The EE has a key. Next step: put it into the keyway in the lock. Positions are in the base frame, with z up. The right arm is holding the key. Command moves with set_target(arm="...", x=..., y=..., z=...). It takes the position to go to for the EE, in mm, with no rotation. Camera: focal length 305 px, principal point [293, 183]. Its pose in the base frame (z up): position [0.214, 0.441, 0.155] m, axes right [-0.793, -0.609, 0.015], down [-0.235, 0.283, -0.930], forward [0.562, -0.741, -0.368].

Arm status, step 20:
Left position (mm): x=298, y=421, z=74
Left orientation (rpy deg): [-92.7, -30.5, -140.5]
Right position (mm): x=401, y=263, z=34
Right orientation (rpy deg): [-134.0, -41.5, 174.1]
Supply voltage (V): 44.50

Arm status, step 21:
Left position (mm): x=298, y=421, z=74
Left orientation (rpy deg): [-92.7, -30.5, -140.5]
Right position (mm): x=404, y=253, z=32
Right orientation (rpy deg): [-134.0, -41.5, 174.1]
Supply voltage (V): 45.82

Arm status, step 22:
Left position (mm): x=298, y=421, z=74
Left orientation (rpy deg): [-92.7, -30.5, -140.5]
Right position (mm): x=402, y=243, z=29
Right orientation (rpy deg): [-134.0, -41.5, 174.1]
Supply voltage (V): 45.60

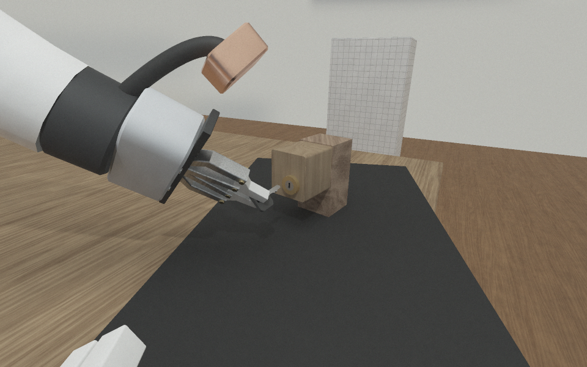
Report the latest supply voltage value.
45.60 V
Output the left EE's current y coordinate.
421 mm
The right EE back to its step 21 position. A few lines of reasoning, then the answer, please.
Now at x=402, y=243, z=29
Move by x=2, y=10, z=3
x: 402 + 2 = 404
y: 243 + 10 = 253
z: 29 + 3 = 32
So: set_target(arm="right", x=404, y=253, z=32)
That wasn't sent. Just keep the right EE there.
set_target(arm="right", x=402, y=243, z=29)
